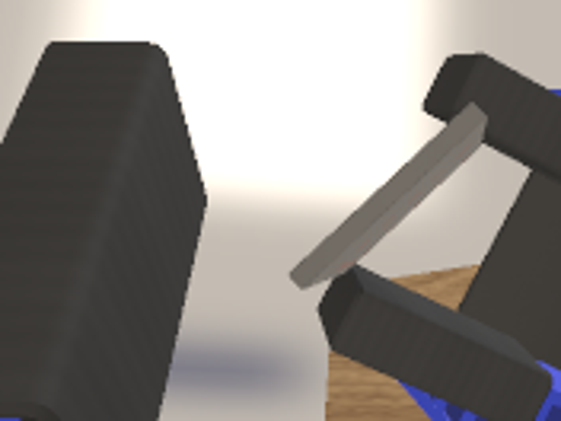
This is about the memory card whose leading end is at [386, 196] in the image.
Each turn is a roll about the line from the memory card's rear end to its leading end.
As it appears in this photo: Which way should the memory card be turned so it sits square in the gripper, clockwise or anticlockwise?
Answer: Anticlockwise
